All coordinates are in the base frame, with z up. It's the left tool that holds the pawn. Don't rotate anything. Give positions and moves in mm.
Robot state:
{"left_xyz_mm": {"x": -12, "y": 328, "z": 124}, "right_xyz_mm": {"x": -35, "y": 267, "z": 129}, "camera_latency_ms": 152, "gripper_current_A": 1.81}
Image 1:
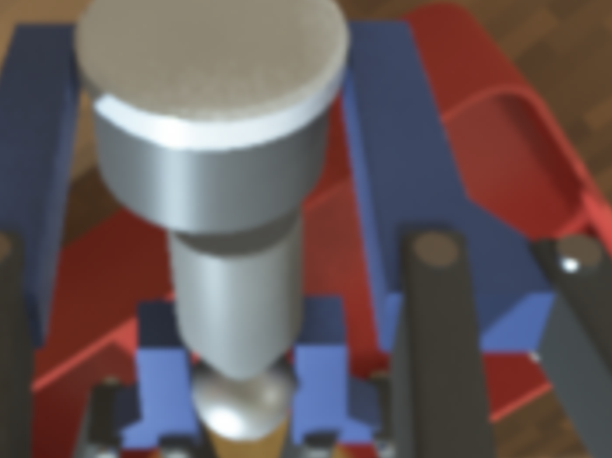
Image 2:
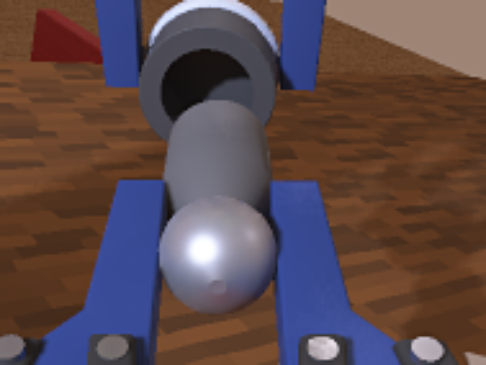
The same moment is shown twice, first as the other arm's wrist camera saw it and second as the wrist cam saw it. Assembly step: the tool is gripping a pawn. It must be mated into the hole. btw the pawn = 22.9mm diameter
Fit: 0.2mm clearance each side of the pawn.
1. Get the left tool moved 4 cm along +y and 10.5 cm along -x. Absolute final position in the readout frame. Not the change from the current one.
{"x": -117, "y": 368, "z": 124}
